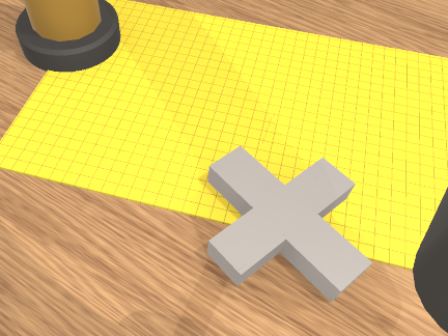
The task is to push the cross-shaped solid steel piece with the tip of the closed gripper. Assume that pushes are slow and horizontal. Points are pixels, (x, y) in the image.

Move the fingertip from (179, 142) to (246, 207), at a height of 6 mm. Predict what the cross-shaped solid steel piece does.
It slides, and turns counterclockwise by about 10° (seen from above).
